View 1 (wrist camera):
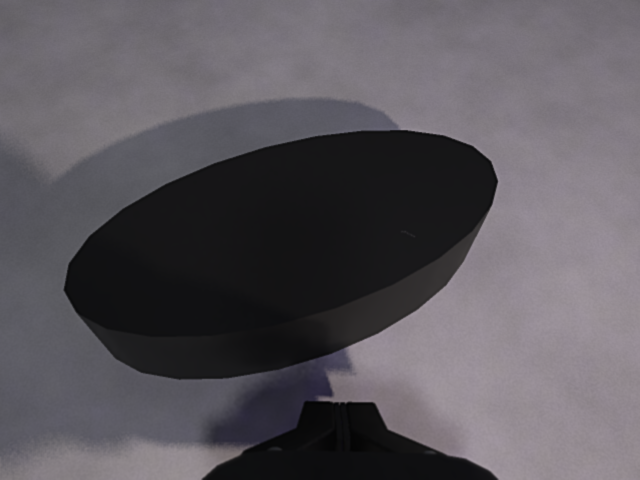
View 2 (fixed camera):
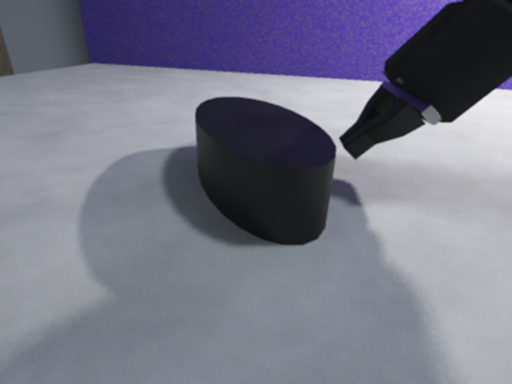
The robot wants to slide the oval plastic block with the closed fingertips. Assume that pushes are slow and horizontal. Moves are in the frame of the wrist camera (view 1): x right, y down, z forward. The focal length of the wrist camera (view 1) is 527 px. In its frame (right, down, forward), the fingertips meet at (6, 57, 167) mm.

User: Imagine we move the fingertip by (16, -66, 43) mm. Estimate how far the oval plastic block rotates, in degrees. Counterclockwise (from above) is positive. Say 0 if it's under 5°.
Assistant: 33
